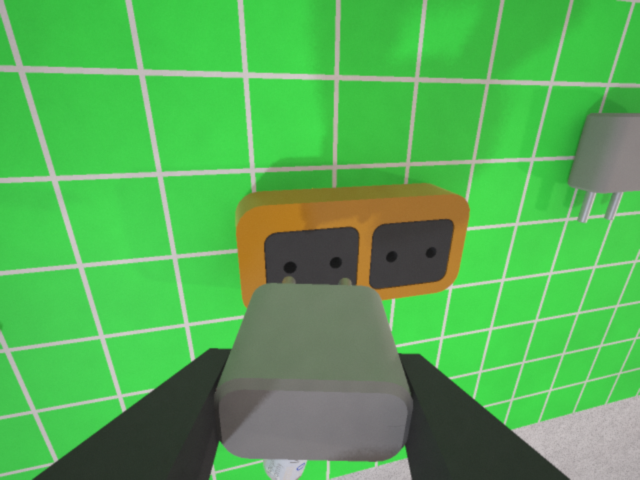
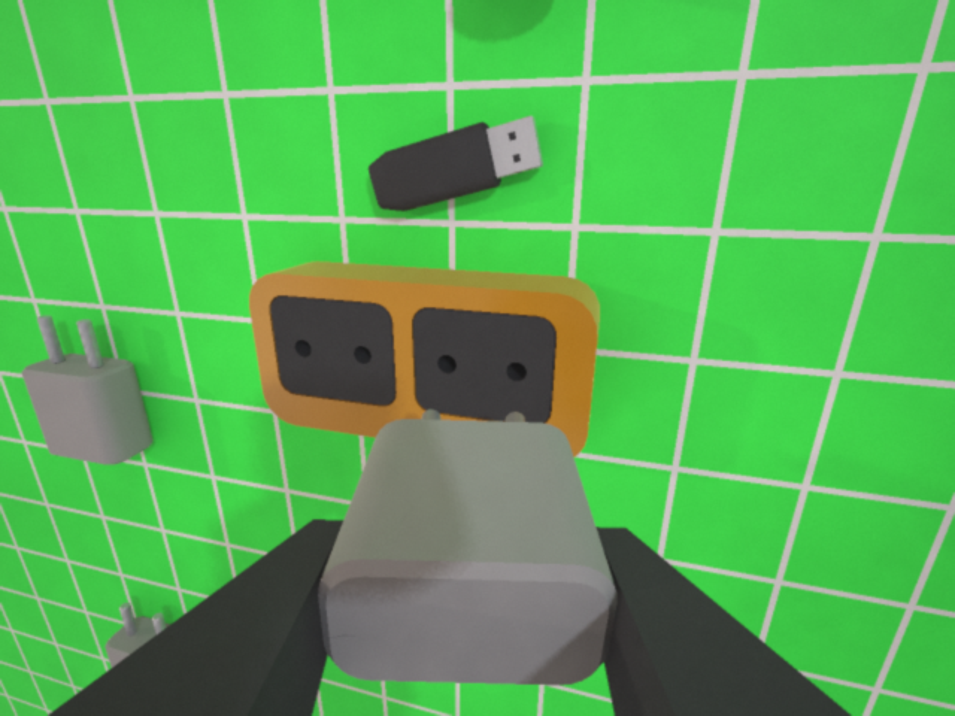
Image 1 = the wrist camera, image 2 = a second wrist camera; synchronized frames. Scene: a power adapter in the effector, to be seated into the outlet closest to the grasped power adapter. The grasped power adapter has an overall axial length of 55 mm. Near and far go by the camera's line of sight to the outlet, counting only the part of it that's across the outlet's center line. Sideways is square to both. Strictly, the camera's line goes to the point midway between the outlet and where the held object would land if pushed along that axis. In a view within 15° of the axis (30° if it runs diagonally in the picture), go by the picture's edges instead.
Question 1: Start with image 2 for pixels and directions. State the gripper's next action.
Swing the power adapter's tail end 15 deg left, pivoting on its leading end. Move the power adapter 3.5 mm left and 4.1 mm up in the image. Then slide it straight in.
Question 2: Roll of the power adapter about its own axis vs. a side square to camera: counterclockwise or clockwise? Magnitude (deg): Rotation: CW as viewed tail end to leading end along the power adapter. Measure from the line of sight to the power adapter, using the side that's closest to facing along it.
0 deg
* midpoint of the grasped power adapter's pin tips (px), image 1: (317, 282)
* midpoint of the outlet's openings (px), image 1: (313, 265)
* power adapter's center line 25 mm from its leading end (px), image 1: (315, 327)
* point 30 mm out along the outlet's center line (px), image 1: (334, 306)
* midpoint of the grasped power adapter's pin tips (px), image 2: (473, 418)
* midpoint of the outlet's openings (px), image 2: (481, 368)
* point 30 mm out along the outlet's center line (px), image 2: (444, 419)
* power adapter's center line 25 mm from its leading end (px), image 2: (471, 485)
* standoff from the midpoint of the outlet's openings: 20.3 mm
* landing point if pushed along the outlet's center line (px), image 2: (493, 383)
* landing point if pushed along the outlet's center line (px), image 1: (304, 257)
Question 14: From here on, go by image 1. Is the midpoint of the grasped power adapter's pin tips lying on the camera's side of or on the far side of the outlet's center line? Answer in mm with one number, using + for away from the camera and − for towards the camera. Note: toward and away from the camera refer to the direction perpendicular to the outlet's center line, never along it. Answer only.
-5.1
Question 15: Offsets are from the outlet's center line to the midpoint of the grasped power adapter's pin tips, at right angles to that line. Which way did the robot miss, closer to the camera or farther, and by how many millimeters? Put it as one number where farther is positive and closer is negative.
-5.1 mm
